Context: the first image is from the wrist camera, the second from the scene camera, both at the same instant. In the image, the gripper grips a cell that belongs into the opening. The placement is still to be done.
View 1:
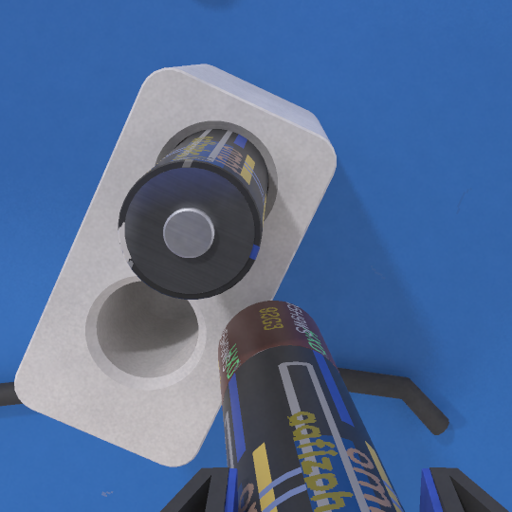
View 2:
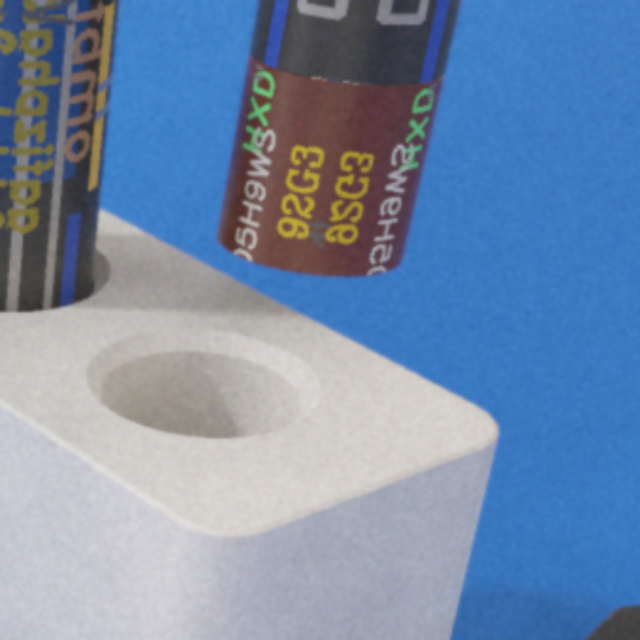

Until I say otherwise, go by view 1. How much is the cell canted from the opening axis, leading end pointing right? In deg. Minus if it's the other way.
-7
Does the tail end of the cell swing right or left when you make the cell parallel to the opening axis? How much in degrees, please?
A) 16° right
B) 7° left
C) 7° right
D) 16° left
B
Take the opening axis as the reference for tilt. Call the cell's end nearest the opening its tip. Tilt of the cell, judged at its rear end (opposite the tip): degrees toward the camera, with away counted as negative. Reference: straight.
2°
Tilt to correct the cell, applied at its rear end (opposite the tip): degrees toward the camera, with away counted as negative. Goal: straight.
-2°
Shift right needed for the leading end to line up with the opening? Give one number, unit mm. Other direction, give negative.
-25
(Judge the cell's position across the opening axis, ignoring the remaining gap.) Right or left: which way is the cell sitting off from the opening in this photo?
right
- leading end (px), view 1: (270, 350)
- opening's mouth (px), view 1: (145, 333)
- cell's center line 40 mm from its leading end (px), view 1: (304, 473)
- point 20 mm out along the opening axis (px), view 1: (122, 380)
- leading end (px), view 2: (308, 249)
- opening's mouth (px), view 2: (202, 381)
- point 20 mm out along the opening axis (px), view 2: (226, 206)
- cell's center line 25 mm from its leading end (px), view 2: (353, 25)
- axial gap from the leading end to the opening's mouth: 6 mm
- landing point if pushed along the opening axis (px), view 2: (300, 294)
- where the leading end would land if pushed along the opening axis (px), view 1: (271, 338)
